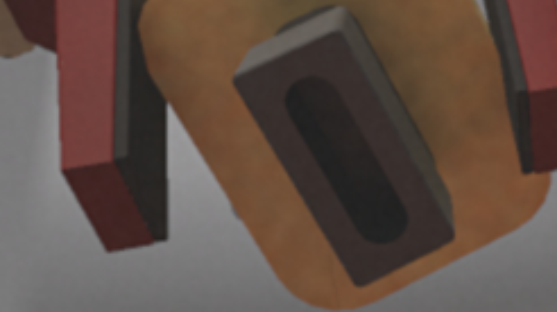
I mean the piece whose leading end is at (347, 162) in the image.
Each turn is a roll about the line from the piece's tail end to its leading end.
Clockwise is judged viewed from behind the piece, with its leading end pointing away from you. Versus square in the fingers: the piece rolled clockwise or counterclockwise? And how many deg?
18.2 deg clockwise

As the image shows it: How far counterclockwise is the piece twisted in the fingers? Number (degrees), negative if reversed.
18.2

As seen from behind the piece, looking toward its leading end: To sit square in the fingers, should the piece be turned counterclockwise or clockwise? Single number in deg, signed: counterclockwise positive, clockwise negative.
18.2

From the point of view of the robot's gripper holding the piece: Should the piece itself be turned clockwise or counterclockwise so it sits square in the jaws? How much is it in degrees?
18.2 deg counterclockwise
